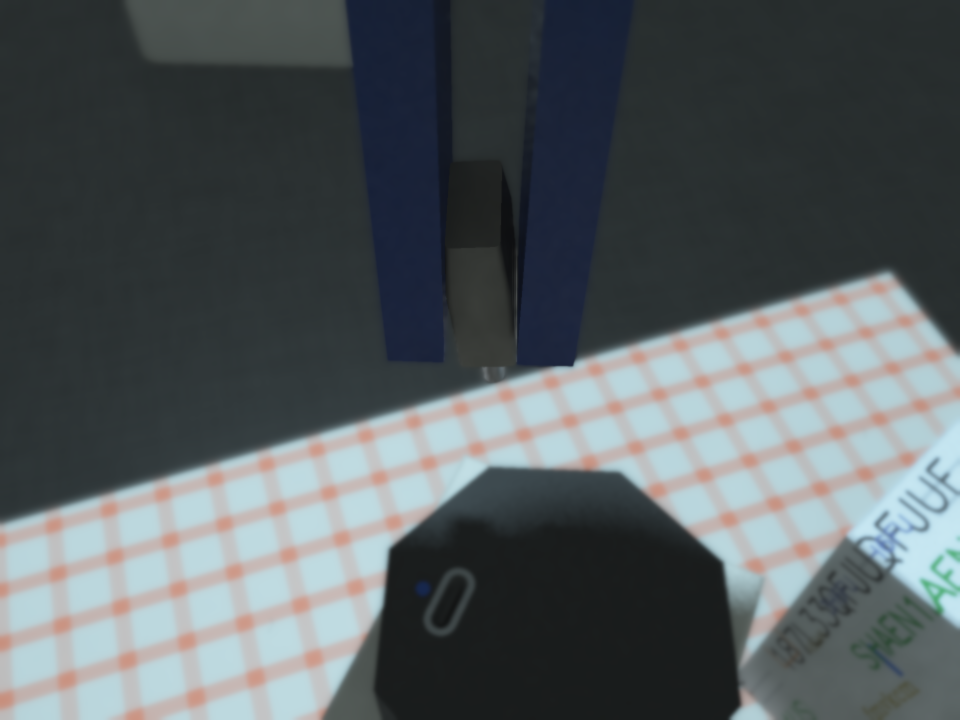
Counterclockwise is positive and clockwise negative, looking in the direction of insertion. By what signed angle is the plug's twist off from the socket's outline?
+23°
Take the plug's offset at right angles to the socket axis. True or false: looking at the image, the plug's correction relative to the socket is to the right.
False
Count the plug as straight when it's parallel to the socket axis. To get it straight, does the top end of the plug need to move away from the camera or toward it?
Away
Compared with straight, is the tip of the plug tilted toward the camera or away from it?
The tip is tilted 3° away from the camera.
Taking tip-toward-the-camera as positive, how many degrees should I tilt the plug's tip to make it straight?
3 degrees
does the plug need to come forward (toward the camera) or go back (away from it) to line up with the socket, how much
forward, 12.4 mm
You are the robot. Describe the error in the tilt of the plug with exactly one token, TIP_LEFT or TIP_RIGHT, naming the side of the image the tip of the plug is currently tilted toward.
TIP_RIGHT
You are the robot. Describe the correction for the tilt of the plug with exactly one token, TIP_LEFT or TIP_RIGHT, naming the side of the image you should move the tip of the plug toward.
TIP_LEFT
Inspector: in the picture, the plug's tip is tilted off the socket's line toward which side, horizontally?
Right
